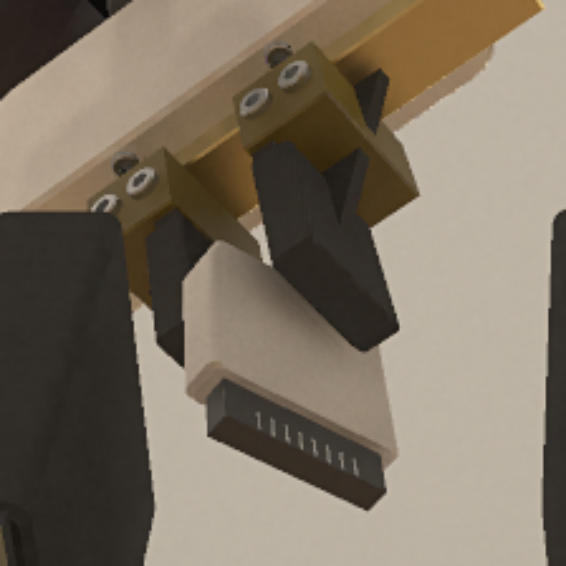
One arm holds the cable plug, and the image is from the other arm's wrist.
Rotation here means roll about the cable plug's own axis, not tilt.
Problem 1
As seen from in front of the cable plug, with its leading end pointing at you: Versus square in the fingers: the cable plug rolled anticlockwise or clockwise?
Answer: anticlockwise

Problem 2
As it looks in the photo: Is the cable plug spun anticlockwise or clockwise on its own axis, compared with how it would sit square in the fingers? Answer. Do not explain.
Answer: anticlockwise

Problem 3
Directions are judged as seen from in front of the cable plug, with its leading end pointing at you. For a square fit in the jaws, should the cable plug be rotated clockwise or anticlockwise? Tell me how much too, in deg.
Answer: clockwise, 18 deg

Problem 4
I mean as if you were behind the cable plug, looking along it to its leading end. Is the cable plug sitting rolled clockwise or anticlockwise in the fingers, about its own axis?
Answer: clockwise
